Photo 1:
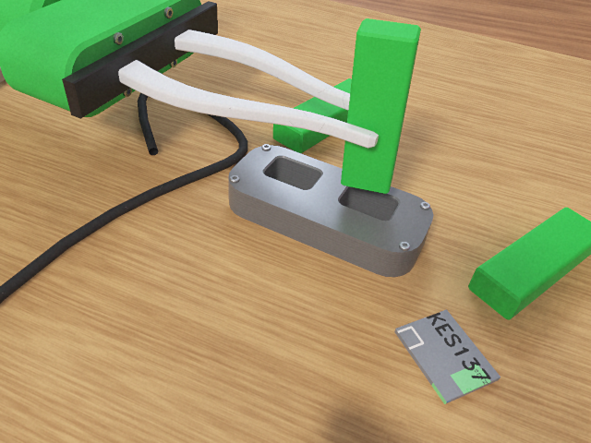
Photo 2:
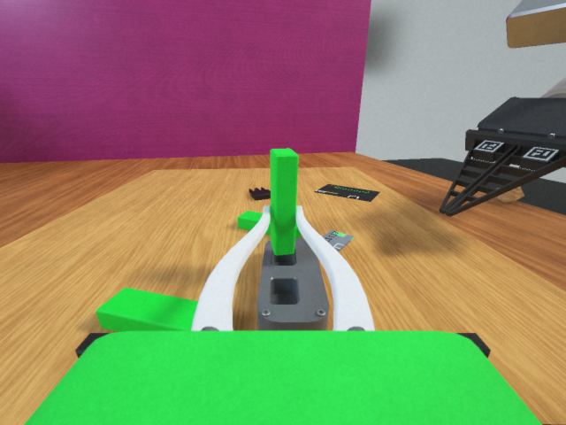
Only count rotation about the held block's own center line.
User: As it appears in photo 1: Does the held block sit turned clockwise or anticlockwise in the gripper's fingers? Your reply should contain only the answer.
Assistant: Anticlockwise

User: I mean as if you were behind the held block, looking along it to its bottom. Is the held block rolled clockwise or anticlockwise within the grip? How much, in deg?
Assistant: 11° anticlockwise

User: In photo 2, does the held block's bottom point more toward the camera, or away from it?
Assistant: Away

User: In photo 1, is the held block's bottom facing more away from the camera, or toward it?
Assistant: Away
